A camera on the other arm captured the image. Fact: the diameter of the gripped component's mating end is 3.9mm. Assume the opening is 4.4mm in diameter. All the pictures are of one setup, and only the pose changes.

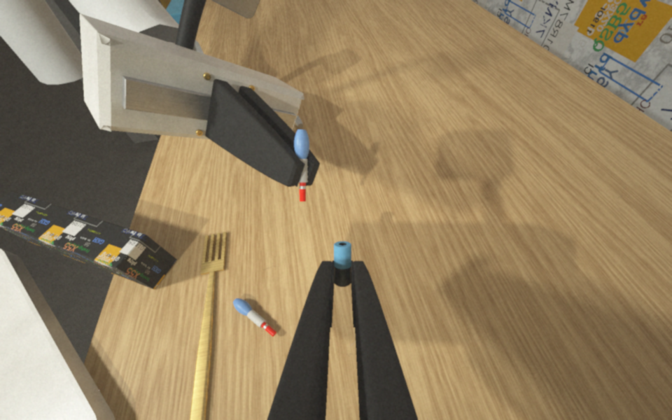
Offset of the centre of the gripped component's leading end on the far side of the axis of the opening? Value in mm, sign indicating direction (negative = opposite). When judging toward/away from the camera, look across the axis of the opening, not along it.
21.7
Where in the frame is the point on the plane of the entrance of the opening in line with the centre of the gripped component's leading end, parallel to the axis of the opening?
[304, 232]
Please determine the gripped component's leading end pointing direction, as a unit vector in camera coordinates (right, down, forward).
[-0.02, 0.97, 0.22]

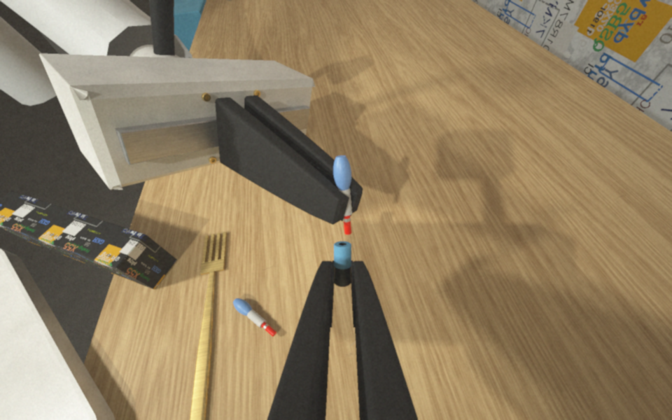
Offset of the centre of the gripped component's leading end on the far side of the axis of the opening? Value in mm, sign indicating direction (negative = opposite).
-2.5
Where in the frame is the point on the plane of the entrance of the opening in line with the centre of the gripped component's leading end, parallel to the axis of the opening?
[348, 245]
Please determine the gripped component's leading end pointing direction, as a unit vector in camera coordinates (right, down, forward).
[0.09, 0.91, 0.40]

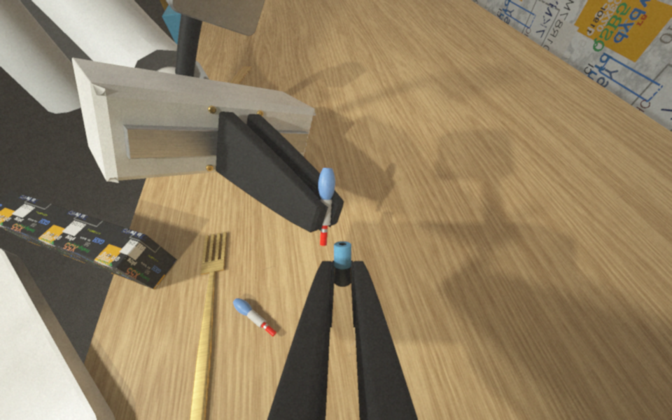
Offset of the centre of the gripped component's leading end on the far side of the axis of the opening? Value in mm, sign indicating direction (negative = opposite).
-1.7
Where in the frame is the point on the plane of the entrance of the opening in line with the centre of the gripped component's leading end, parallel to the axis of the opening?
[323, 245]
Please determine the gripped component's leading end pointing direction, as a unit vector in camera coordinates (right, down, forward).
[-0.07, 0.98, 0.18]

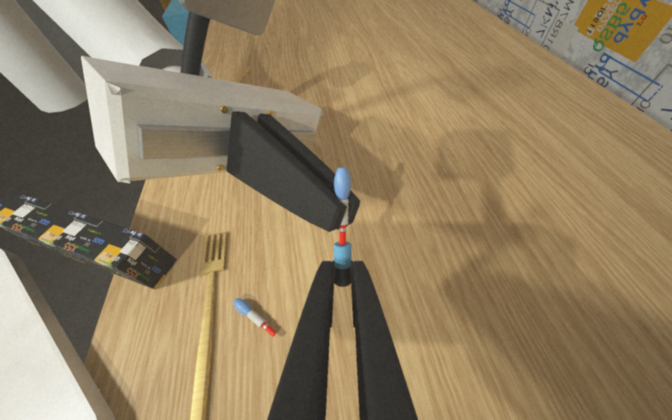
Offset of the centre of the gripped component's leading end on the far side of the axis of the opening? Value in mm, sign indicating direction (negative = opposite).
0.0
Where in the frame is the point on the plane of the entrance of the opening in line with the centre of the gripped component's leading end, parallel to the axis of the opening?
[342, 244]
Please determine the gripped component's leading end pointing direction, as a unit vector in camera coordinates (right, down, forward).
[0.00, 0.97, 0.26]

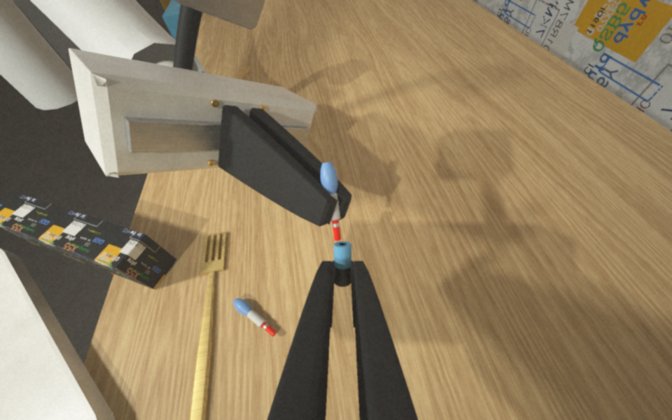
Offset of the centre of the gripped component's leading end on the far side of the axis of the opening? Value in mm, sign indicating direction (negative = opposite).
-2.9
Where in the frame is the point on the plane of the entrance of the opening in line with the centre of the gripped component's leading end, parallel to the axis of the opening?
[337, 246]
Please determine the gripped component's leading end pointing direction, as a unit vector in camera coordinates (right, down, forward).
[0.13, 0.98, 0.16]

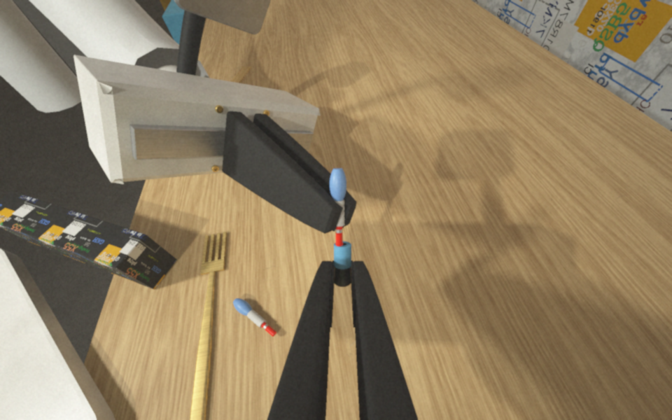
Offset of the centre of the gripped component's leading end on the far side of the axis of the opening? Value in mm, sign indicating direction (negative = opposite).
-1.8
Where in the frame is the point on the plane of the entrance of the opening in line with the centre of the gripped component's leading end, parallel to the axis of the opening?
[339, 245]
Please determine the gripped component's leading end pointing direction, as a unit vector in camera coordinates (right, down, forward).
[0.01, 0.96, 0.27]

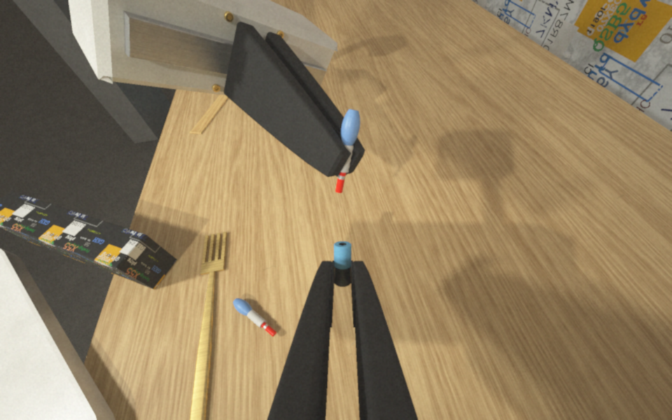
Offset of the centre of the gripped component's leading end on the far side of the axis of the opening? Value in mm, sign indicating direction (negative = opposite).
2.1
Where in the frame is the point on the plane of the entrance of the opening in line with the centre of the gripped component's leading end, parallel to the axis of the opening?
[339, 242]
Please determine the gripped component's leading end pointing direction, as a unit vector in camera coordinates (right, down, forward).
[-0.18, 0.90, 0.40]

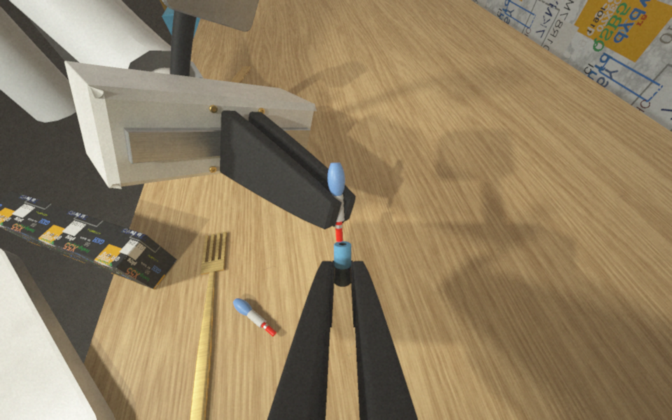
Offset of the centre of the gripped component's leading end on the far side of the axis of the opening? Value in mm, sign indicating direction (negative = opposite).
-2.9
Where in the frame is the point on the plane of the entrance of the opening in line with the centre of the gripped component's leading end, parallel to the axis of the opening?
[339, 246]
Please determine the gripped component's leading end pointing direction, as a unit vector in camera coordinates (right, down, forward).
[0.05, 0.96, 0.27]
